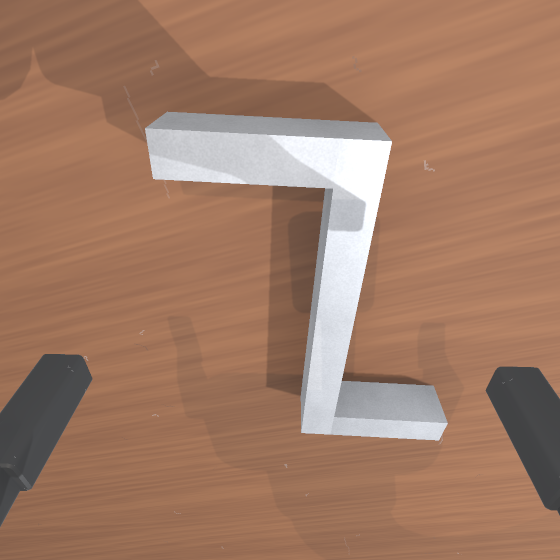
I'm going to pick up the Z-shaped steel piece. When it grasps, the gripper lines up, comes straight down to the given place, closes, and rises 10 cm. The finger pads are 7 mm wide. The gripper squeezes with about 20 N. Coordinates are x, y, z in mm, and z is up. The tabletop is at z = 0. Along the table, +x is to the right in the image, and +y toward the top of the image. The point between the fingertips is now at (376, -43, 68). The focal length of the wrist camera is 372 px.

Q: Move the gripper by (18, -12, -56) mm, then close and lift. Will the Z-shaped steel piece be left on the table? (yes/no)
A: no
